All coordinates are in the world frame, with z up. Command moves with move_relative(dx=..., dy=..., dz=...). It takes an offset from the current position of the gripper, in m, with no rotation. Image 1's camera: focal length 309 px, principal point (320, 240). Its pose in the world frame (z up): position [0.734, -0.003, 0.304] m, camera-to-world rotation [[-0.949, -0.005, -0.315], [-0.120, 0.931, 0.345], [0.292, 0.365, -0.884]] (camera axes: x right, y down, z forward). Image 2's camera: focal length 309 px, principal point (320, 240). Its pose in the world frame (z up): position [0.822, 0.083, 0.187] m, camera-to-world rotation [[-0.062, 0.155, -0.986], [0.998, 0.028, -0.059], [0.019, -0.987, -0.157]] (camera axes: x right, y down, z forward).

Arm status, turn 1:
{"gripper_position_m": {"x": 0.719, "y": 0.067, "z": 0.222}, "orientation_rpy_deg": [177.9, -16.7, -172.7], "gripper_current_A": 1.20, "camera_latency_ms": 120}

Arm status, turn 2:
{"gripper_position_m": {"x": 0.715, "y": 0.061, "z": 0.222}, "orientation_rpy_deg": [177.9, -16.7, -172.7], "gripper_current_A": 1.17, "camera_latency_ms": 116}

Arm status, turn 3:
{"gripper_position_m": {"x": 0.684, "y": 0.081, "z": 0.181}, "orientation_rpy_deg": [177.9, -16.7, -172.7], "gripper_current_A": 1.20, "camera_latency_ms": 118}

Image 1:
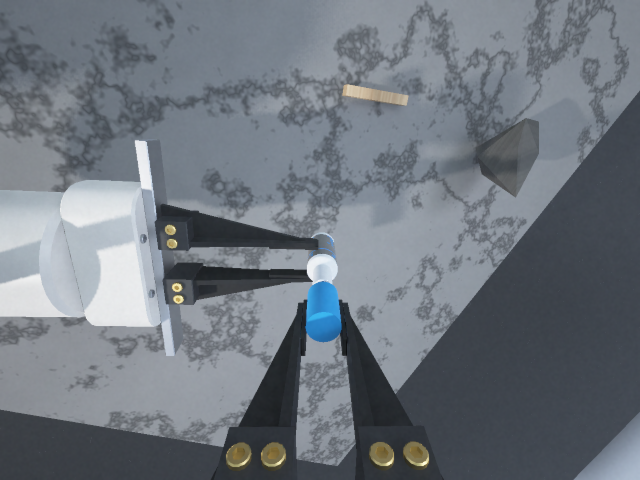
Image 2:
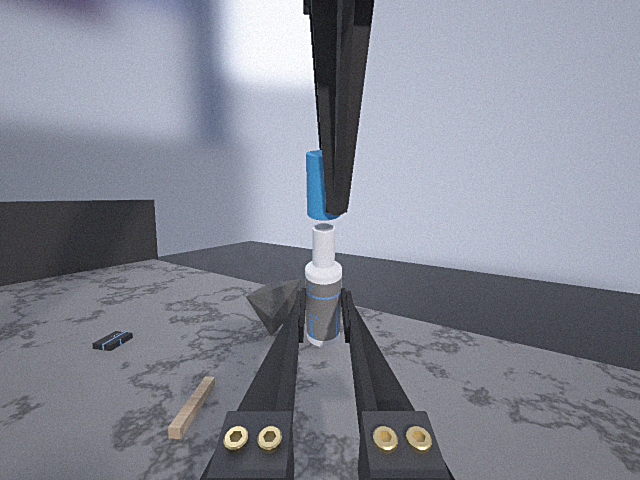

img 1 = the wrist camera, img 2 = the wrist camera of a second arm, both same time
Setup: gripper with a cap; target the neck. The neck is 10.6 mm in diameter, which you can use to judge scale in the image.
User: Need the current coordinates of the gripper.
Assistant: {"x": 0.684, "y": 0.081, "z": 0.181}

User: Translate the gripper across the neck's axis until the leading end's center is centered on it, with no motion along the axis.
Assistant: move_relative(dx=0.000, dy=0.000, dz=0.000)

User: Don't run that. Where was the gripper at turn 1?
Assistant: {"x": 0.719, "y": 0.067, "z": 0.222}

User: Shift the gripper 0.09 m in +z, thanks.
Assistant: move_relative(dx=0.000, dy=0.000, dz=0.090)
